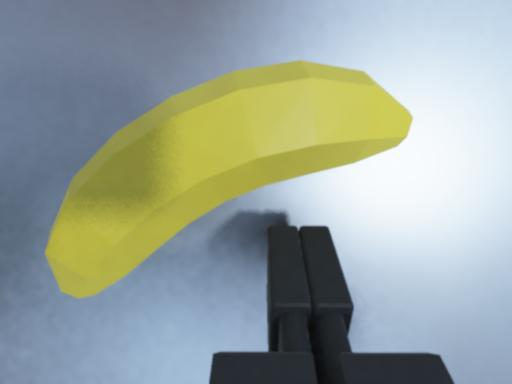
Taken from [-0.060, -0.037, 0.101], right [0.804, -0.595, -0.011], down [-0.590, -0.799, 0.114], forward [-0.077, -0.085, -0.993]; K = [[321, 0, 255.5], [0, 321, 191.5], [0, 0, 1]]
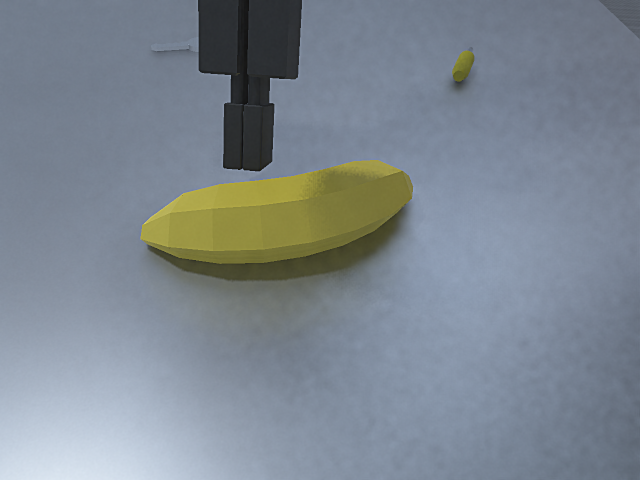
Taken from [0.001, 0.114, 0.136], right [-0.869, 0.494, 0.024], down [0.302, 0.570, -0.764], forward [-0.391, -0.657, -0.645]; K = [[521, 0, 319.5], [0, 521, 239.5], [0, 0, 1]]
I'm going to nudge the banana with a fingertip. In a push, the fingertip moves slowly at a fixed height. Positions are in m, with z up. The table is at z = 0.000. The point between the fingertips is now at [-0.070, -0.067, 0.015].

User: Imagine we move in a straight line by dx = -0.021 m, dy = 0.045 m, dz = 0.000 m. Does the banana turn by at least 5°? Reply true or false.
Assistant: true

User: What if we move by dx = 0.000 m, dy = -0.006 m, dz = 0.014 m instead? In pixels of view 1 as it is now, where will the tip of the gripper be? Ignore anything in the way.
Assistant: [316, 301]

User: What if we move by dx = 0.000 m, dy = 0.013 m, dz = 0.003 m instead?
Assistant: [268, 229]
